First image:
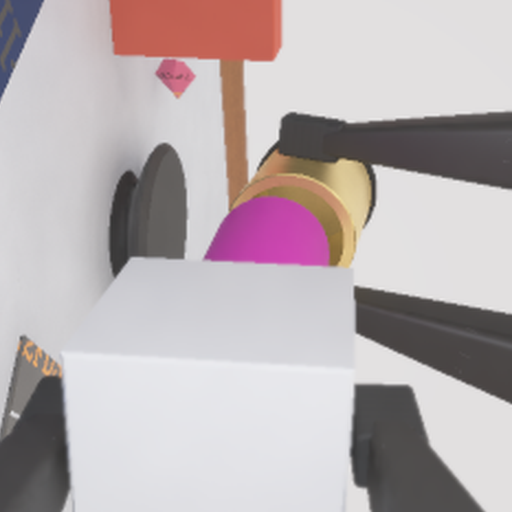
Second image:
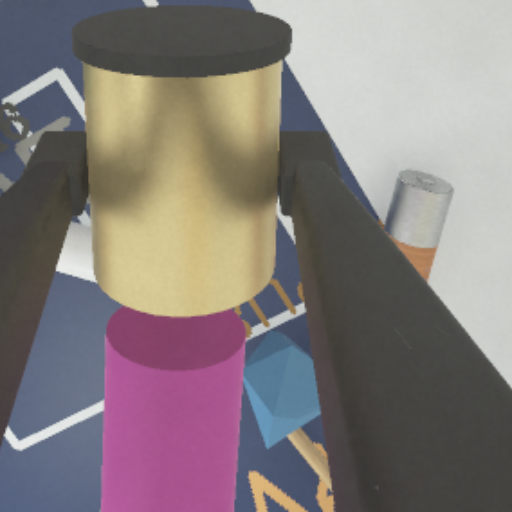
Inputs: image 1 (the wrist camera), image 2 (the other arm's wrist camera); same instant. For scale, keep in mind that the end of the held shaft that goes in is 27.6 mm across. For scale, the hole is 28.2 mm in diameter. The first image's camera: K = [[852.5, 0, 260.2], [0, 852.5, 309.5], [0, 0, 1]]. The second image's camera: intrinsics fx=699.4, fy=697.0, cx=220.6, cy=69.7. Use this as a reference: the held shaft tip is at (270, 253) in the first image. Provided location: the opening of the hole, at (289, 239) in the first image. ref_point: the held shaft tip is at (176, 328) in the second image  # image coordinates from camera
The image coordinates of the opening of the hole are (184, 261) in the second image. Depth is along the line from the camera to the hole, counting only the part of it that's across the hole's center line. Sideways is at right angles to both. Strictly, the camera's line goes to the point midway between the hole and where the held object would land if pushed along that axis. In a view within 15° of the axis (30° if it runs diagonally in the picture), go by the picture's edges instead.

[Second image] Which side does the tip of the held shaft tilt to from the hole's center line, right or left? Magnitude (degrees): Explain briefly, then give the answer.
Tip at (176, 328)
30 mm back along its center line: (170, 460)
If it were straight, that would be at (178, 448)
The difference has a component of 7.9 px left
At about 4.81 px/mm, that's 7.9 / 4.81 = 1.6 mm
Its rear end leans asin(1.6 / 30) = 3° that way, so its tip points right
So: Right, 3°
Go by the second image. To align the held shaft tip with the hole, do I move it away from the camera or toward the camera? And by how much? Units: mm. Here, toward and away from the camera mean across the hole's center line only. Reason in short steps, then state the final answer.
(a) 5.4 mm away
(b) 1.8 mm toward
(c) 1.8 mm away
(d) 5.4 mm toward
The second image: tip at (176, 328), hole at (184, 261)
The first image: tip at (270, 253), hole at (289, 239)
Let g be the gap along the axis, d the offset away from the second image's camera, and s the offset to the right in the second image
s ≈ -1.7 mm
In the second image it looks 12.7 mm out along the axis: 0.85 g - 0.53 d = 12.7
In the first image it looks -2.2 mm across the axis (right is positive): -0.96 d + 0.29 s = -2.2
Solving: g = 16.0 mm, d = 1.8 mm
So: b
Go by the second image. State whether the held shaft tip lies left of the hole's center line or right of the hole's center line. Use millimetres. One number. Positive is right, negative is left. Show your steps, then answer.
Tip at (176, 328), hole at (184, 261)
Gap along the axis ≈ 16.2 mm
Pushed straight in, it lands at (175, 256)
Its miss has a component of 9.0 px left
Scale that way ≈ 5.26 px/mm
Offset = 9.0 / 5.26 = 1.7 mm
So: -1.7
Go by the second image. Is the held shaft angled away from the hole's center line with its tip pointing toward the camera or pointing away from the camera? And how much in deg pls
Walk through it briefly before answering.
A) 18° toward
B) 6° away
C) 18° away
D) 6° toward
Tip at (176, 328)
30 mm back along its center line: (170, 460)
If it were straight, that would be at (178, 448)
The difference has a component of 12.1 px toward the camera
At about 3.91 px/mm, that's 12.1 / 3.91 = 3.1 mm
Its rear end leans asin(3.1 / 30) = 6° that way, so its tip points away from the camera
So: B
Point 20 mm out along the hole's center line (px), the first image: (273, 267)
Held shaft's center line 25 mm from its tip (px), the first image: (260, 290)
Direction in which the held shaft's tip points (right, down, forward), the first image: [0.10, -0.37, 0.92]
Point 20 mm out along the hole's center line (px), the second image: (185, 350)
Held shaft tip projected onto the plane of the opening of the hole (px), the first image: (283, 231)
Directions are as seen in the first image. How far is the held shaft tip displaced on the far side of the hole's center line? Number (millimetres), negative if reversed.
-1.1
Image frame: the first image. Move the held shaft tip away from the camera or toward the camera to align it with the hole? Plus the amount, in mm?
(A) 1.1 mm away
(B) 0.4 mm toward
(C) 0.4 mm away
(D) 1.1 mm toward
A
